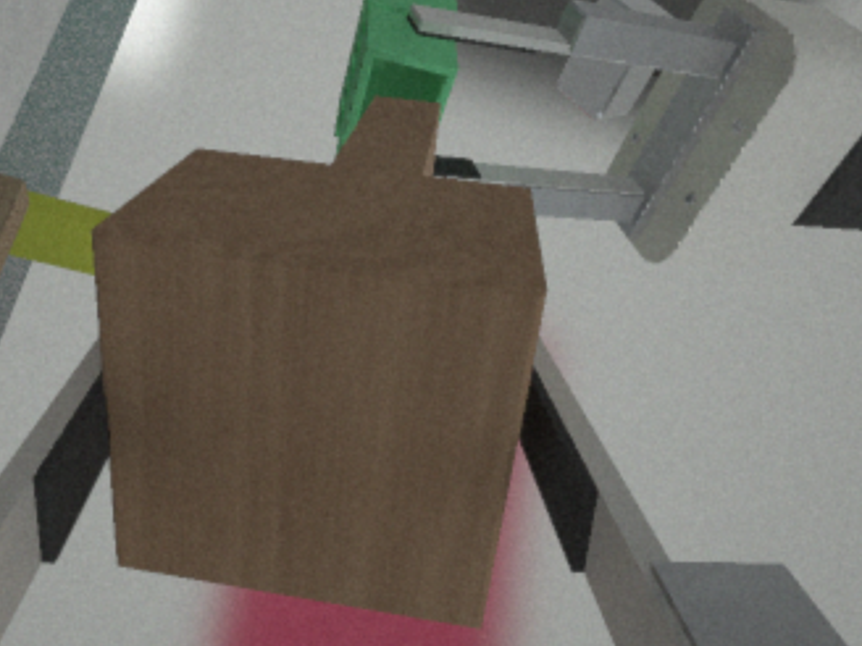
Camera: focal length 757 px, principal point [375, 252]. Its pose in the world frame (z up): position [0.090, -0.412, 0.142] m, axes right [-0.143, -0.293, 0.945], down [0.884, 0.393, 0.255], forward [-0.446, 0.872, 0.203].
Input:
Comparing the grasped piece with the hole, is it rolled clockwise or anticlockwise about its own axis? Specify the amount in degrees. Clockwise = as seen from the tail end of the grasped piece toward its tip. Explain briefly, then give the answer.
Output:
Across its tip, its midline runs from [369, 164] to [433, 171]
Matched to the hole, that would run from [370, 158] to [431, 177]
So it's rolled about 11° anticlockwise
Final answer: Anticlockwise, 11 degrees
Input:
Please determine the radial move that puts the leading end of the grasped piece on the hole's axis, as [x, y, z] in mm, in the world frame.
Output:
[1.1, 2.5, -2.6]
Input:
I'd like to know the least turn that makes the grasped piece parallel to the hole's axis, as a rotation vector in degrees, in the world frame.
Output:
[-4, -10, 13]
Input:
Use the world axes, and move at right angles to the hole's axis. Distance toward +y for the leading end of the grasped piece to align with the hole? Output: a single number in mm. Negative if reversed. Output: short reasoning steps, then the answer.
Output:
Move to the right ≈ -3.3 mm, along [-0.11, -0.30, 0.95]
Move away from the viewer ≈ 1.8 mm, along [0.41, 0.85, 0.32]
y: -3.3 × -0.3 + 1.8 × 0.85 = 2.5 mm
Final answer: 2.5
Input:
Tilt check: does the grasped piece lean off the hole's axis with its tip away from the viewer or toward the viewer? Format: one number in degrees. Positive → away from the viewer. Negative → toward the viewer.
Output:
15
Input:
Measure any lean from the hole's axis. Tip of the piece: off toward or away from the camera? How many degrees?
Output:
Away, 15°
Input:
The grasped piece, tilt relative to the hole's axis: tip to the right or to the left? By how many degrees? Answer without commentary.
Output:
Right, 6 degrees
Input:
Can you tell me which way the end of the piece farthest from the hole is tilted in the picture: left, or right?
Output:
Left
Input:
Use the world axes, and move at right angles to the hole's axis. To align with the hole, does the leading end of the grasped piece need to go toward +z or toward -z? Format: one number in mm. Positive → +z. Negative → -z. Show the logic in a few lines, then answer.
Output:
Move to the right ≈ -3.3 mm, along [-0.11, -0.30, 0.95]
Move away from the viewer ≈ 1.8 mm, along [0.41, 0.85, 0.32]
z: -3.3 × 0.95 + 1.8 × 0.32 = -2.6 mm
Final answer: -2.6
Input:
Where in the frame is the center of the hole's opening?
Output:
[391, 129]
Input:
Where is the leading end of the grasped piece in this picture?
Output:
[401, 168]
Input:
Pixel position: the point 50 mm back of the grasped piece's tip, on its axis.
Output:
[379, 230]
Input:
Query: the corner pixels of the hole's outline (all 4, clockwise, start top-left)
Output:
[374, 58], [445, 76], [406, 191], [343, 177]
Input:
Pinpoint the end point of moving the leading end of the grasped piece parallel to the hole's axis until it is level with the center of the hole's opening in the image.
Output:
[402, 124]
